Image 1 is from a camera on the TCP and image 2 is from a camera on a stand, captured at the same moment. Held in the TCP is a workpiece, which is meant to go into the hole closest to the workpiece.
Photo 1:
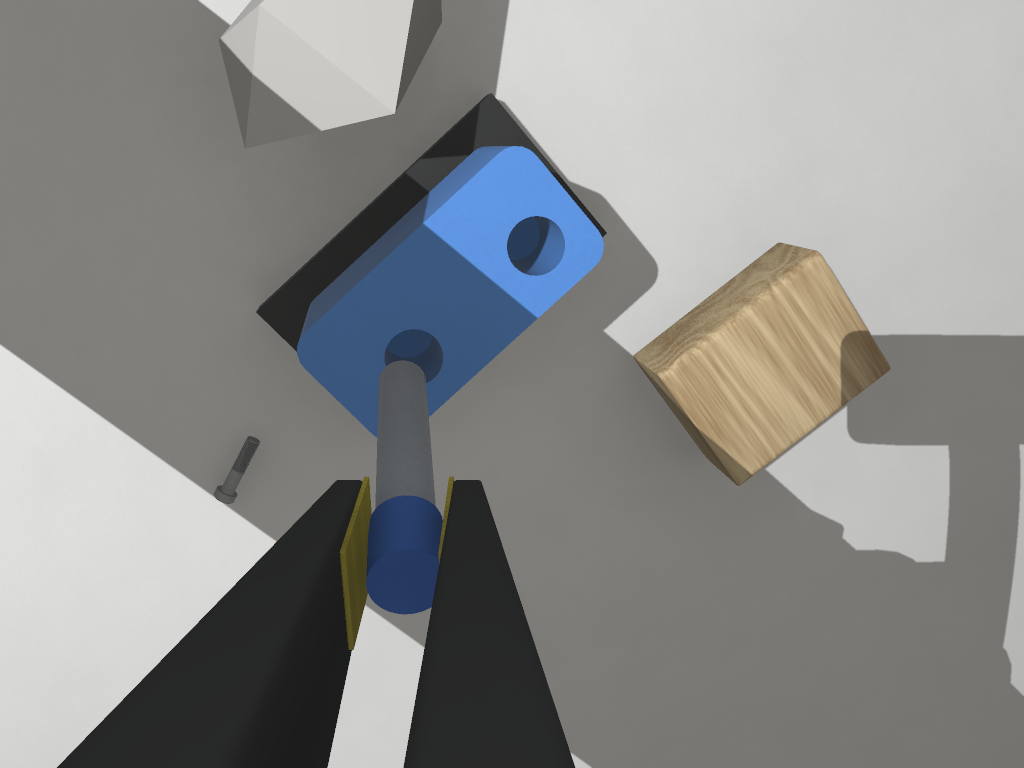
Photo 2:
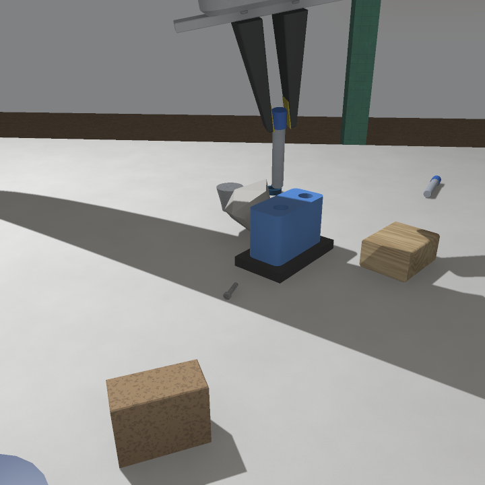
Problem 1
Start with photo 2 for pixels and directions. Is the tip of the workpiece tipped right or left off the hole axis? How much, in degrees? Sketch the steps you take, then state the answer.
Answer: Tip at [277, 186]
50 mm back along its center line: [278, 128]
If it were straight, that would be at [279, 124]
The difference has a component of 0.1 px right
At about 1.3 px/mm, that's 0.1 / 1.3 = 0.1 mm
Its back end leans asin(0.1 / 50) = 0° that way
So: 0°
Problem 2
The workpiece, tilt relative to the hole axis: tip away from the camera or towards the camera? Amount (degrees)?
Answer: away, 12°
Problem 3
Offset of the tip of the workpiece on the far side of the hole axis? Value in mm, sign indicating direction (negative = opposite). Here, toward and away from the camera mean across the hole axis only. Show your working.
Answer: Photo 2: tip at [277, 186], hole at [280, 207]
Photo 1: tip at [402, 379], hole at [413, 357]
Let g be the gap along the axis, d the offset away from photo 2's camera, and s the offset to the right in photo 2
s ≈ -3.5 mm
In photo 2 it looks 17.5 mm out along the axis: 0.93 g + 0.36 d = 17.5
In photo 1 it looks 3.7 mm out along the axis: 0.24 g - 0.87 d + 0.43 s = 3.7
Solving: g = 19.1 mm, d = -0.7 mm
So: -0.7
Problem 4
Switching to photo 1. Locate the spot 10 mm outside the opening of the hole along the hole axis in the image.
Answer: [416, 368]
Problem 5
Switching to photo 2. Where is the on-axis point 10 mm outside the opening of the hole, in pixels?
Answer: [281, 196]
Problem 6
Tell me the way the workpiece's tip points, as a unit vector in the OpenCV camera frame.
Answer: [0.02, 0.80, 0.60]
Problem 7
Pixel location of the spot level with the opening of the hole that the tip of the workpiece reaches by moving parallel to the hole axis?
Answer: [276, 207]
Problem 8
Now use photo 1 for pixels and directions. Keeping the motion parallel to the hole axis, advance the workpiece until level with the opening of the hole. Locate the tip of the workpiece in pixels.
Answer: [398, 358]
